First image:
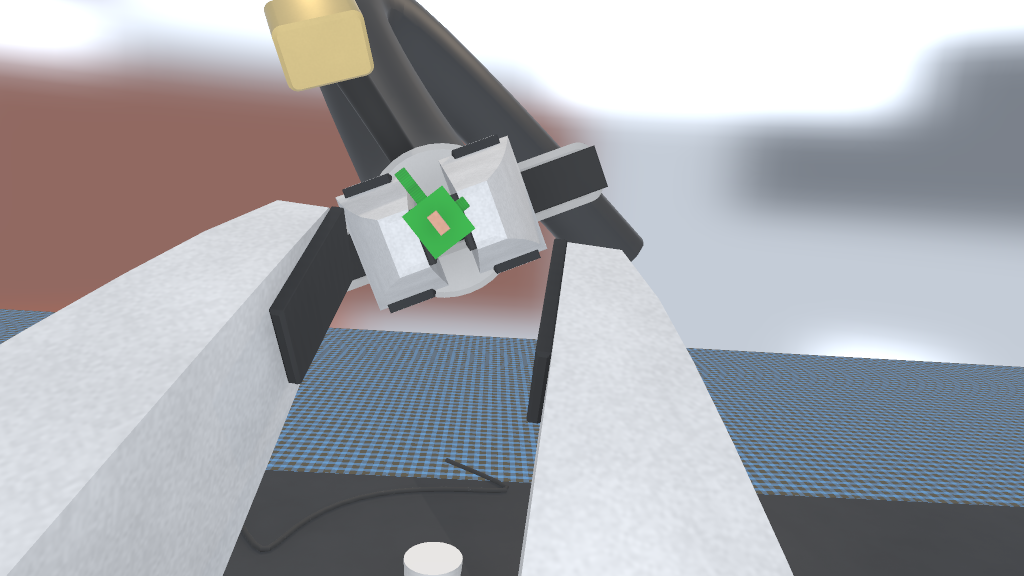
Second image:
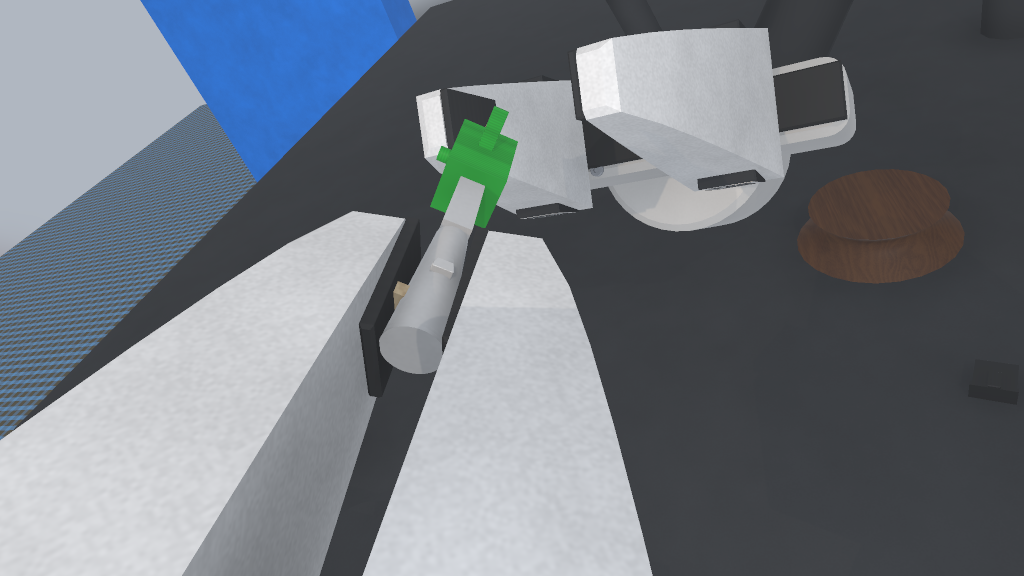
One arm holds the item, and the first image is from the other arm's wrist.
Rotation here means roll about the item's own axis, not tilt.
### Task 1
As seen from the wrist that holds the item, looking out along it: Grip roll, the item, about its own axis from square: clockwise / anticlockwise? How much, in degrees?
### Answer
clockwise, 18°
